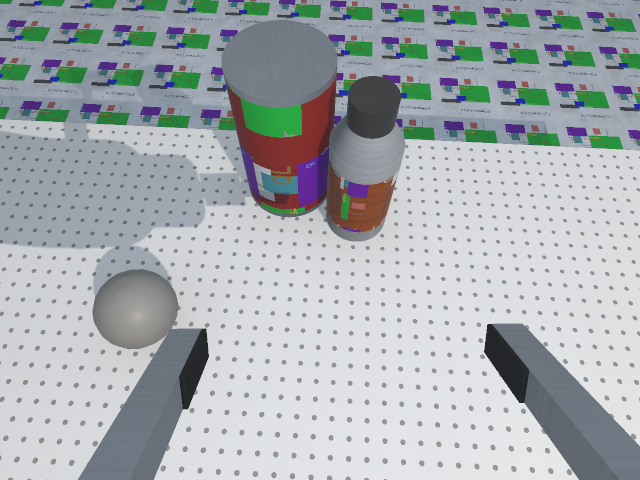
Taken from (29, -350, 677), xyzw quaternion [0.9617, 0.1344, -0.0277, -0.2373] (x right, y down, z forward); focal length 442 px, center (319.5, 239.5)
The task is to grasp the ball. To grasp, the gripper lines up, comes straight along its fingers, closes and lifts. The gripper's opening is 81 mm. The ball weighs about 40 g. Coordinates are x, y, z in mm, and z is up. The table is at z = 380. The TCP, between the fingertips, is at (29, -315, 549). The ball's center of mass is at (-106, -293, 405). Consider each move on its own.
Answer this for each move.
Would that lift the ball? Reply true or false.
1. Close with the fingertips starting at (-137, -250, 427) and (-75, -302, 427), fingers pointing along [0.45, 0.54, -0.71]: false
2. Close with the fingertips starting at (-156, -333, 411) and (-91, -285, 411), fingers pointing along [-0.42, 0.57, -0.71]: false
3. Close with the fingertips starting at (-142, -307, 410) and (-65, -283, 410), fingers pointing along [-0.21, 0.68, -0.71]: true
